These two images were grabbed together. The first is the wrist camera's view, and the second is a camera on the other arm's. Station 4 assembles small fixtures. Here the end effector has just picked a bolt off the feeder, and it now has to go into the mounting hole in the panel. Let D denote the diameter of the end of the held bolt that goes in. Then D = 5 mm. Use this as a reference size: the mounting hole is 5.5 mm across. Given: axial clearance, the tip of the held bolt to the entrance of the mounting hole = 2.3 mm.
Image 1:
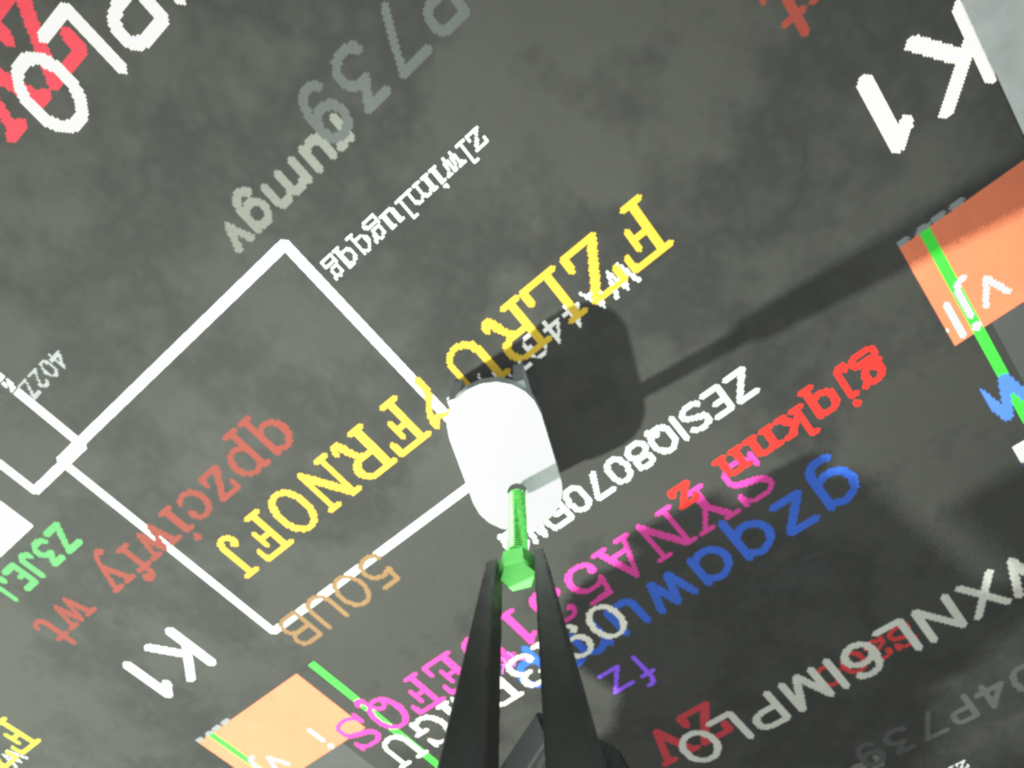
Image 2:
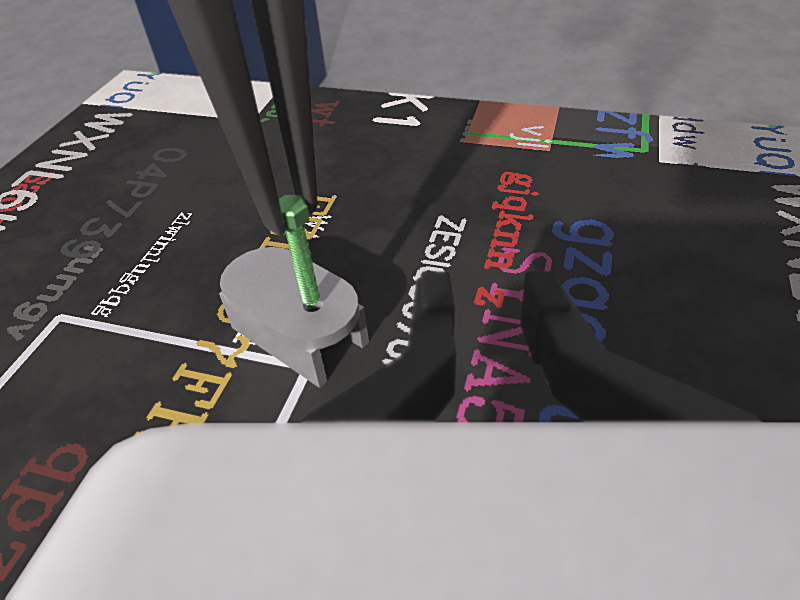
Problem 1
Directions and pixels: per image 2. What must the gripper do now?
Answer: It's lined up and straight, so guide it straight in.
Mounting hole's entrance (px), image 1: (517, 491)
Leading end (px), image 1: (517, 496)
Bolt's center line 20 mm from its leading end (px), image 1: (517, 540)
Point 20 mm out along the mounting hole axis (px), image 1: (517, 535)
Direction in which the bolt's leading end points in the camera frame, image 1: [0.00, -0.33, 0.94]
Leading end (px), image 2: (311, 299)
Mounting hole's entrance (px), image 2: (312, 304)
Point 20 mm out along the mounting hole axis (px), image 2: (300, 251)
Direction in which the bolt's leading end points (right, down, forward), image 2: [0.07, 0.70, 0.71]
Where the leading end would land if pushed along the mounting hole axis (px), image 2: (312, 305)
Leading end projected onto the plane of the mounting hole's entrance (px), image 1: (516, 492)
